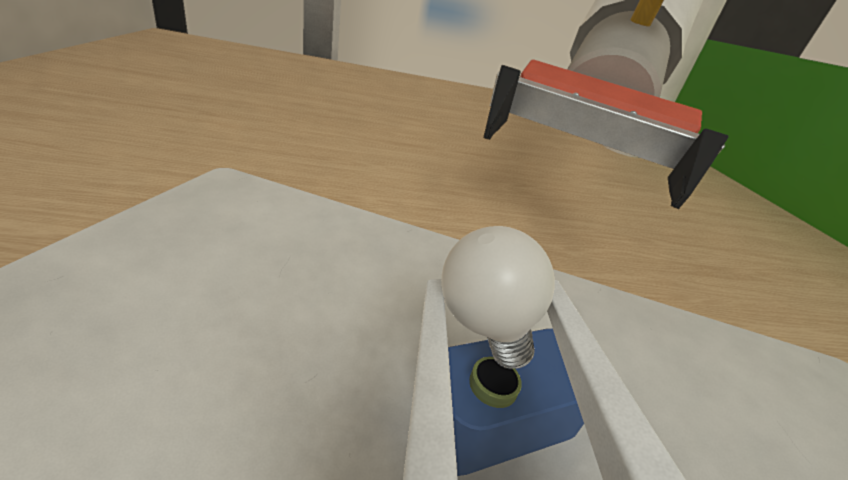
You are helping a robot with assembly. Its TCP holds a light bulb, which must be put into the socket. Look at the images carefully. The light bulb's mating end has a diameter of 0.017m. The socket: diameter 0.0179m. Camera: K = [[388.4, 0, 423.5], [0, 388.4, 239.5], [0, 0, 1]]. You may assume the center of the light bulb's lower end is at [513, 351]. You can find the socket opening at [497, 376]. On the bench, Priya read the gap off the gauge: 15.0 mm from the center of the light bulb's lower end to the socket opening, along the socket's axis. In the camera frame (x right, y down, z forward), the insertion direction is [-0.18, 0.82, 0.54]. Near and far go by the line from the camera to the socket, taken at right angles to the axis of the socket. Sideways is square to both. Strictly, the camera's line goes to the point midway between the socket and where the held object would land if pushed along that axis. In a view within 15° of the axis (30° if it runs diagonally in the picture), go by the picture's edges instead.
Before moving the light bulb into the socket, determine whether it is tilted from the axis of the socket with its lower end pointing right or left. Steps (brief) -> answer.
Lower end at [513, 351]
50 mm back along its center line: [490, 256]
If it were straight, that would be at [560, 249]
The difference has a component of 59.0 px left
At about 3.17 px/mm, that's 59.0 / 3.17 = 18.6 mm
Its back end leans asin(18.6 / 50) = 22° that way, so its lower end points right
So: Right
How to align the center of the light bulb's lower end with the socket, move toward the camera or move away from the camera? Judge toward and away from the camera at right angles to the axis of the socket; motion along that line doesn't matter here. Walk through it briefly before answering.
Lower end at [513, 351], socket at [497, 376]
Gap along the axis ≈ 15.0 mm
Pushed straight in, it lands at [502, 375]
Its miss has a component of 3.2 px away from the camera
Scale that way ≈ 1.81 px/mm
Offset = 3.2 / 1.81 = 1.8 mm
So: Toward
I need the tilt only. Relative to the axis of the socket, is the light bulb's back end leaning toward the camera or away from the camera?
Toward
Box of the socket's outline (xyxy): [476, 358, 518, 395]
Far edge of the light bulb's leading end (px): [518, 336]
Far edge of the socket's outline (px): [503, 362]
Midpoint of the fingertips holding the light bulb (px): [491, 283]
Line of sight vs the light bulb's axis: 37°
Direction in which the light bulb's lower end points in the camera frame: [0.28, 0.78, 0.57]
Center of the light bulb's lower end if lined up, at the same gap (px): [508, 352]
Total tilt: 27°
